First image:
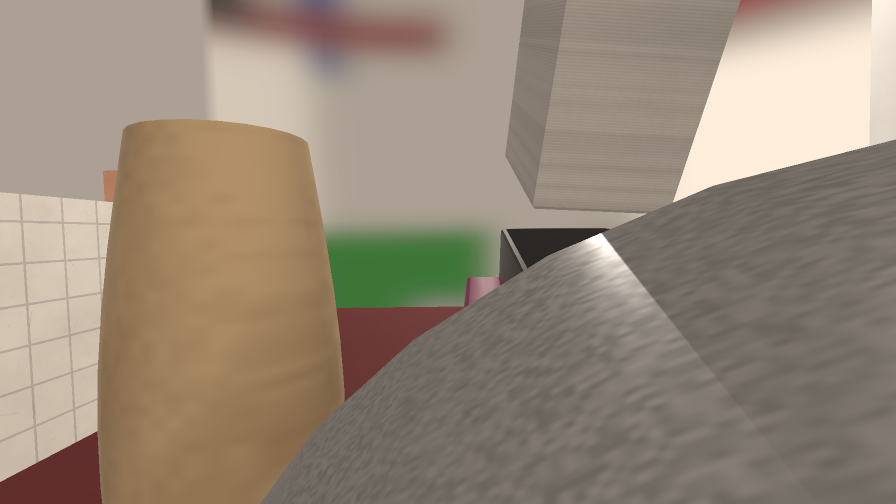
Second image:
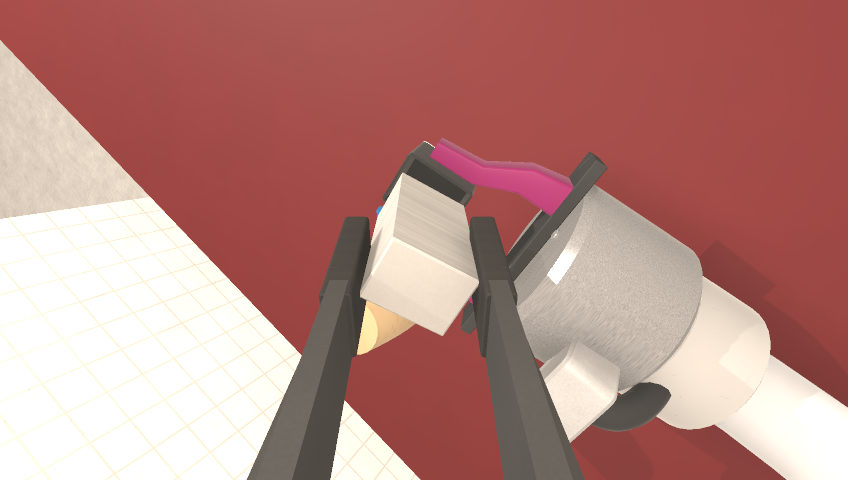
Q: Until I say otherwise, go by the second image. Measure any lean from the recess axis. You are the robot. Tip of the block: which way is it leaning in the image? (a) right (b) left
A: b
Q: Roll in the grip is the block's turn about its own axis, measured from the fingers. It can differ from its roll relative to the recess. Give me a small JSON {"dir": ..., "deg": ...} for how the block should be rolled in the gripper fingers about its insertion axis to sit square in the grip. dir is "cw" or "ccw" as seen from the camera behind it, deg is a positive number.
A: {"dir": "ccw", "deg": 30}
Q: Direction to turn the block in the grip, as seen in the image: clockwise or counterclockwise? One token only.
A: counterclockwise
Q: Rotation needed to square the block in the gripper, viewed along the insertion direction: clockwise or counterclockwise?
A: Counterclockwise
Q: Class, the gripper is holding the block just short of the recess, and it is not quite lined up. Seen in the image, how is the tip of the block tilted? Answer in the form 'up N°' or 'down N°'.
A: up 3°
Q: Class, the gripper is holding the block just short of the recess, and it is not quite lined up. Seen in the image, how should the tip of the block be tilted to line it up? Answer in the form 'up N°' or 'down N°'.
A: down 3°
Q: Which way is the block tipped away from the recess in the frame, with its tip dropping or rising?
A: rising
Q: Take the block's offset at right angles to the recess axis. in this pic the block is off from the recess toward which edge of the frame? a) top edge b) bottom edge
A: b
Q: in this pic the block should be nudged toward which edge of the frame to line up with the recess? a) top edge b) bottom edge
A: a
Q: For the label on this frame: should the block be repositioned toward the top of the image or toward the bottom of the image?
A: Top
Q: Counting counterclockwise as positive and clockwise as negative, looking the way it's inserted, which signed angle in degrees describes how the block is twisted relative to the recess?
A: 2°
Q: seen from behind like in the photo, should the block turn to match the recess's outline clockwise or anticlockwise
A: clockwise
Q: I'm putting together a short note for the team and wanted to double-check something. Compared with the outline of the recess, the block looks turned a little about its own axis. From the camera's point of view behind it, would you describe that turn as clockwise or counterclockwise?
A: Counterclockwise
